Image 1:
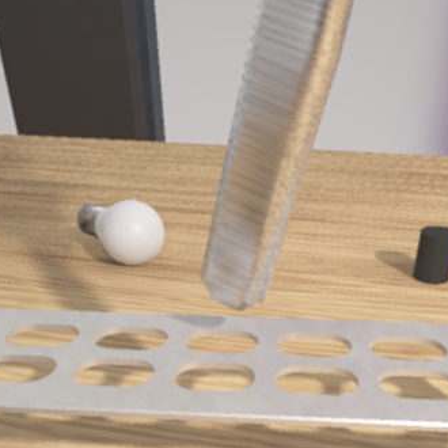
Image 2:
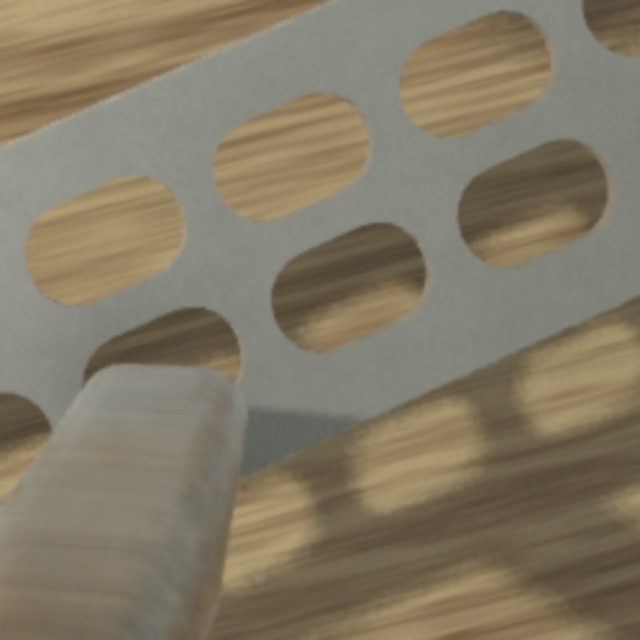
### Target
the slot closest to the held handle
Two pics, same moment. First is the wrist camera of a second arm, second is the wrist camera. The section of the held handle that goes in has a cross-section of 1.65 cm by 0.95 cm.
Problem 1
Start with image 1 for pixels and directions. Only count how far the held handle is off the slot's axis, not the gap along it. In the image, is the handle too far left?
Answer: No
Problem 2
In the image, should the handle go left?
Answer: Yes
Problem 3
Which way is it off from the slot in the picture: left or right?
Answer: Right
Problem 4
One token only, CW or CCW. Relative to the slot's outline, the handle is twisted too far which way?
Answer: CW
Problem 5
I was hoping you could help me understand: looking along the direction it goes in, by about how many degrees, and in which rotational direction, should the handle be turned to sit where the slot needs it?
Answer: 23° counterclockwise
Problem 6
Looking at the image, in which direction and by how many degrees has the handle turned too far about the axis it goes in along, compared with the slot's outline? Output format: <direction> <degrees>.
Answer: clockwise 23
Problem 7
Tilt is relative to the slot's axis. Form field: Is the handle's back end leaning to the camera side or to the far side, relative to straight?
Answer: The back end leans 7° to the camera side.
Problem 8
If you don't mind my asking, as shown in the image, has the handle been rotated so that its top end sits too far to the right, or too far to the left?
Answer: Its top end sits 13° too far to the right.
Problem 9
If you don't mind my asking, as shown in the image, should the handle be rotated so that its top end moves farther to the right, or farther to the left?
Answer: Its top end should move 13° farther to the left.
